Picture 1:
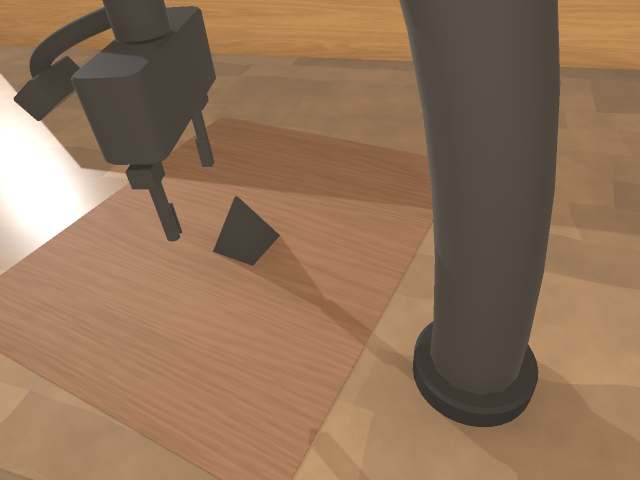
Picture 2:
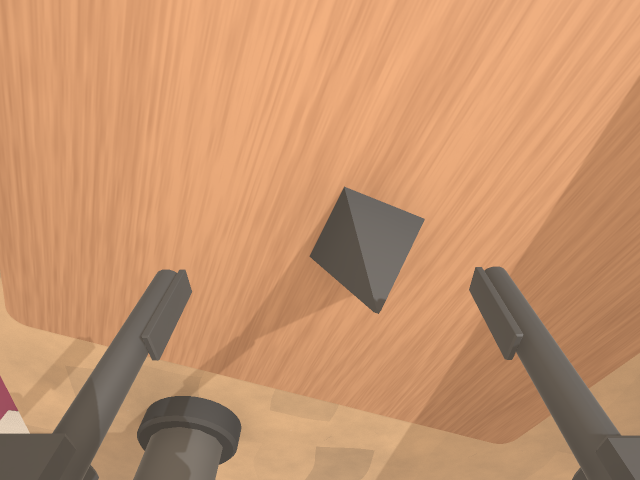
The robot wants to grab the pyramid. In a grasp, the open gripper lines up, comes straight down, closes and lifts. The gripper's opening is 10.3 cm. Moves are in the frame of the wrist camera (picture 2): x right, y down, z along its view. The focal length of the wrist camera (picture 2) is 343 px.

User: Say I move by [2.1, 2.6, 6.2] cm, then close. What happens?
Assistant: The fingers miss it, and close on air.

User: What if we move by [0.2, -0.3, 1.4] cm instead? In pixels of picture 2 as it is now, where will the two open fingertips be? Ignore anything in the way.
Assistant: [208, 270] and [461, 267]

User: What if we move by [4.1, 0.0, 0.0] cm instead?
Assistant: [299, 280] and [583, 278]

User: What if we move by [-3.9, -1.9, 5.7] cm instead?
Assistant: [156, 233] and [349, 230]

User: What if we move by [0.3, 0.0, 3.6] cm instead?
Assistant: [224, 271] and [443, 269]

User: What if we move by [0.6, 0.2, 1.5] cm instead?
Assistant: [218, 280] and [470, 278]

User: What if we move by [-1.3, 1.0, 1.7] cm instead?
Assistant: [172, 298] and [421, 297]
